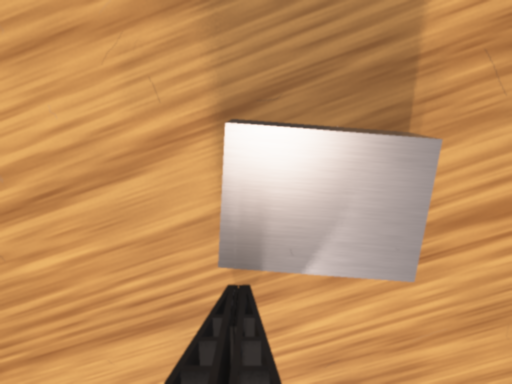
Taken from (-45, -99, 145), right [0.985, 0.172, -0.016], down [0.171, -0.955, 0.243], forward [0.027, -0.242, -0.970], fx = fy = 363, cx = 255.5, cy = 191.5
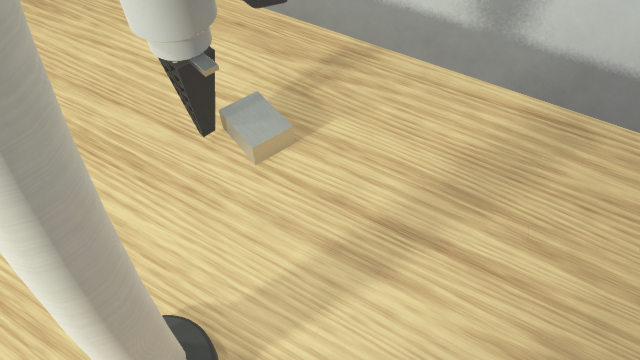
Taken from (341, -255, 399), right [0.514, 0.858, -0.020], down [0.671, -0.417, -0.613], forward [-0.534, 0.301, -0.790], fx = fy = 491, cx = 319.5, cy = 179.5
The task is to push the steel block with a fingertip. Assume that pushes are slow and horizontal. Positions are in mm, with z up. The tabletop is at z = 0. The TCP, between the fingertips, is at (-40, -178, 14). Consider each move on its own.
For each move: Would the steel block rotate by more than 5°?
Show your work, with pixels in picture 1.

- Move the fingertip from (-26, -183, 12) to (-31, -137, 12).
Center of mass: (318, 196)
Path: (272, 316) to (282, 210)
Looking along the push, its line passes 13 mm left of the center of mass.
Pushing on the left turns it clockwise.
Answer: Yes.

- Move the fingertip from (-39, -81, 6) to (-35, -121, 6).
Center of mass: (318, 196)
Path: (287, 51) to (277, 164)
Looking along the push, its line passes 16 mm right of the center of mass.
Pushing on the right turns it counterclockwise.
Answer: Yes.

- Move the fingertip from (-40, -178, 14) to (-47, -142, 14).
Center of mass: (318, 196)
Path: (239, 301) to (236, 214)
Looking along the push, its line passes 31 mm left of the center of mass.
Pushing on the left turns it clockwise.
Answer: Yes.

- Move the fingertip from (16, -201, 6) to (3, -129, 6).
Center of mass: (318, 196)
Path: (356, 357) to (368, 200)
Looking along the push, its line passes 21 mm right of the center of mass.
Pushing on the right turns it counterclockwise.
Answer: Yes.

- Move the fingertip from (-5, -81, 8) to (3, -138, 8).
Center of mass: (318, 196)
Path: (381, 70) to (364, 222)
Looking along the push, its line passes 20 mm left of the center of mass.
Pushing on the left turns it clockwise.
Answer: Yes.

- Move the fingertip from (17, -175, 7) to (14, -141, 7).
Center of mass: (318, 196)
Path: (375, 309) to (388, 235)
Looking along the push, its line passes 31 mm right of the center of mass.
Pushing on the right turns it counterclockwise.
Answer: Yes.

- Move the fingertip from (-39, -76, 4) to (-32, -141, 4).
Center of mass: (318, 196)
Path: (291, 38) to (275, 213)
Looking along the push, its line passes 15 mm right of the center of mass.
Pushing on the right turns it counterclockwise.
Answer: Yes.

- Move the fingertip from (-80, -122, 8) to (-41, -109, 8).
Center of mass: (318, 196)
Path: (162, 146) to (269, 131)
Looking along the push, its line passes 26 mm left of the center of mass.
Pushing on the left turns it clockwise.
Answer: Yes.
